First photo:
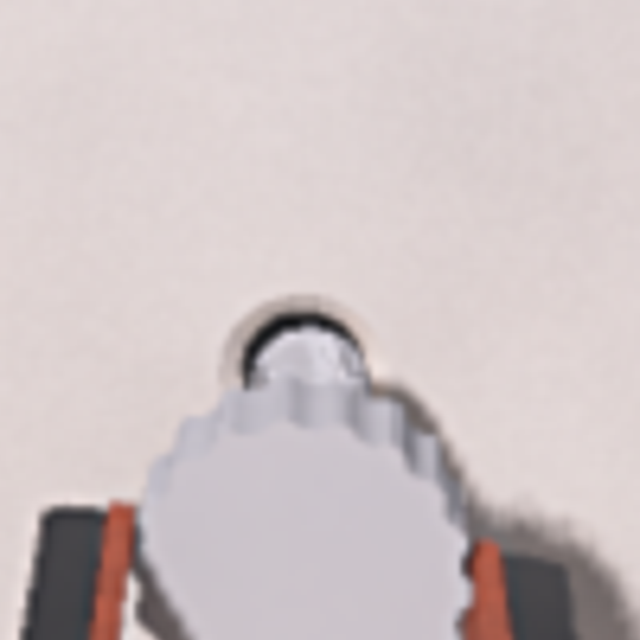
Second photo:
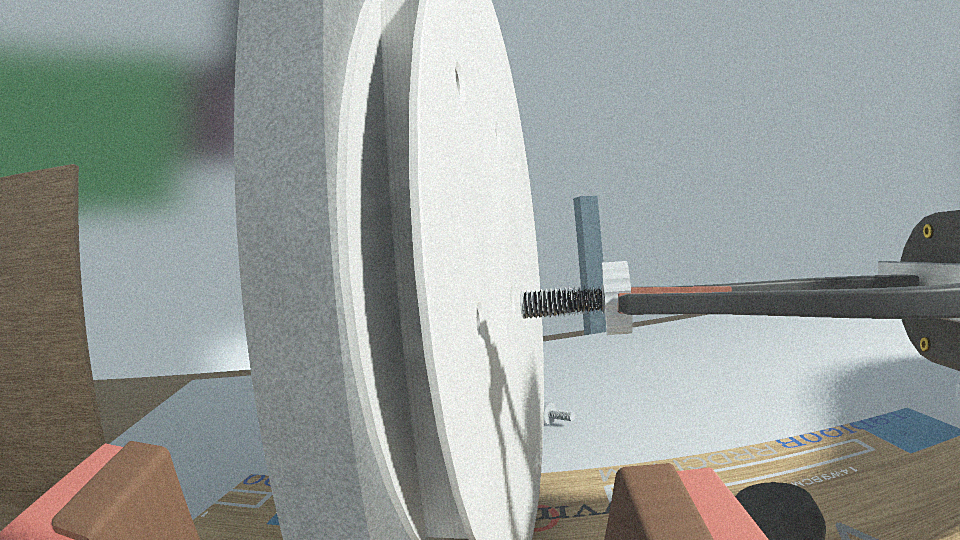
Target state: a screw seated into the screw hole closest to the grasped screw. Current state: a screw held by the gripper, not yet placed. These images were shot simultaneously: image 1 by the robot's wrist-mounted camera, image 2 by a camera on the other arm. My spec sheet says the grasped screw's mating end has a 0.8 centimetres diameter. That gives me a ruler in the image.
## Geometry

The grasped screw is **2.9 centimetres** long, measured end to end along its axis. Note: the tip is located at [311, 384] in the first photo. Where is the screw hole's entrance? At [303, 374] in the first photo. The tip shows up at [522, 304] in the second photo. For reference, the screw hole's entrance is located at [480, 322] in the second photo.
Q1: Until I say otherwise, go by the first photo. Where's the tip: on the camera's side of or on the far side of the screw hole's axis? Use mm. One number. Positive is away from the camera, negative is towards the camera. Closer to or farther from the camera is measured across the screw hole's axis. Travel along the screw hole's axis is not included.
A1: -4
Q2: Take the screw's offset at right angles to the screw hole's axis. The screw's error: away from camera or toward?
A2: Toward the camera.
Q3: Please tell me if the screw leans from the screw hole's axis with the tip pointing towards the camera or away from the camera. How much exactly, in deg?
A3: 0 degrees
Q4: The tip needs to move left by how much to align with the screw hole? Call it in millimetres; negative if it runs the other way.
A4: 1
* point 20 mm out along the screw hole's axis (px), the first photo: [304, 495]
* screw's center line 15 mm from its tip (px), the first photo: [305, 479]
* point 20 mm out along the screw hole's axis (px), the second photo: [553, 317]
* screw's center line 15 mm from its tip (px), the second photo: [577, 301]
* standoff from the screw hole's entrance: 12 mm
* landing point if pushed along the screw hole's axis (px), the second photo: [479, 307]
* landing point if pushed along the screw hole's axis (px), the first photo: [310, 319]
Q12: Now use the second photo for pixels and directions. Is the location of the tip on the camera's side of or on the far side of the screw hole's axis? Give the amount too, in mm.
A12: 0 mm
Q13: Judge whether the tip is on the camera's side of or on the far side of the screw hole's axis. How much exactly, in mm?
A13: 0 mm
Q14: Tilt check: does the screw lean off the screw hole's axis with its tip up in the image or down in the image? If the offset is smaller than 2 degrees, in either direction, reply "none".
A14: none
